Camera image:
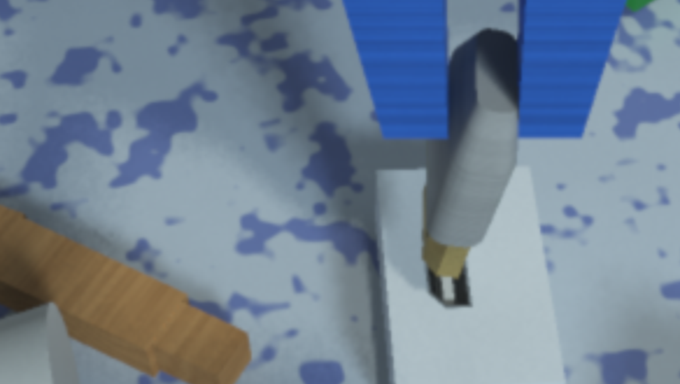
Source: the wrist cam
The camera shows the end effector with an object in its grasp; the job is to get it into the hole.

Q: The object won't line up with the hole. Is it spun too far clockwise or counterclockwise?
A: It's spun 5° too far clockwise.
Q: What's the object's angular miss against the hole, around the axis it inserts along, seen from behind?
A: 5 degrees clockwise
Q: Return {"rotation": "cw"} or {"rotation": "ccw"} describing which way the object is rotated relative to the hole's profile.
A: {"rotation": "cw"}
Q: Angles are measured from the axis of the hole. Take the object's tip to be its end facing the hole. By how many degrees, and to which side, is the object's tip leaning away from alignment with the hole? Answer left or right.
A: 8 degrees, left
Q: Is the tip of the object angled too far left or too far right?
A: Too far left
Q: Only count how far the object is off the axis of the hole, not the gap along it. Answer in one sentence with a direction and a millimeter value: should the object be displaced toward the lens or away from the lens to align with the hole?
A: It should be displaced 3.4 mm away from the lens.
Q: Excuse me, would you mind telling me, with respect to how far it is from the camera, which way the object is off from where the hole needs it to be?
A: Too near the camera
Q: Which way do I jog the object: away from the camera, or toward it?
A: away
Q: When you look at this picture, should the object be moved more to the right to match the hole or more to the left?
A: right
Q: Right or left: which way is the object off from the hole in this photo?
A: It's off to the left.
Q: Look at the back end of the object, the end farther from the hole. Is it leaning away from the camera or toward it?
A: Toward it
